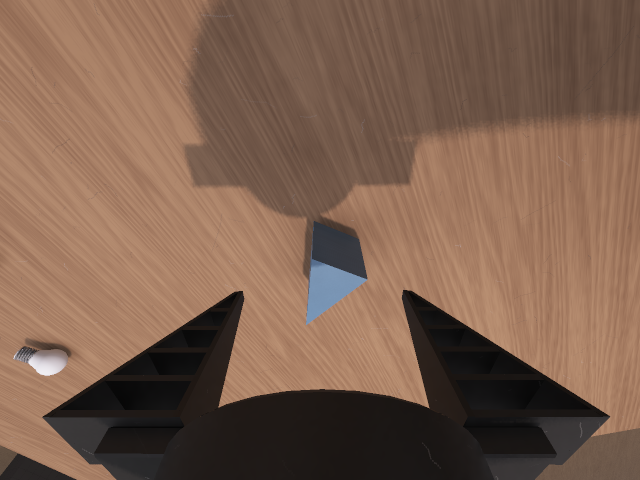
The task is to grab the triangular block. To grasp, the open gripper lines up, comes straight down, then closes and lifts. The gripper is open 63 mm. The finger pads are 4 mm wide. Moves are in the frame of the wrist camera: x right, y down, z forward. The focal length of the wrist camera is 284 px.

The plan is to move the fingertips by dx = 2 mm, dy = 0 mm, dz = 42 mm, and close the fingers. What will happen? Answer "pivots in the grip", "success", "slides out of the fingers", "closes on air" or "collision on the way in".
closes on air

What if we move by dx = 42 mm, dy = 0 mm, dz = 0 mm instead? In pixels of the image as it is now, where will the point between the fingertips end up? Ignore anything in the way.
[427, 294]

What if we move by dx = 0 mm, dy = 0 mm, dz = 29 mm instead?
[322, 283]

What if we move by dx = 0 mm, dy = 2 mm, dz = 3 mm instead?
[322, 297]

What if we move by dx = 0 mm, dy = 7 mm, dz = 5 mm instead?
[322, 309]
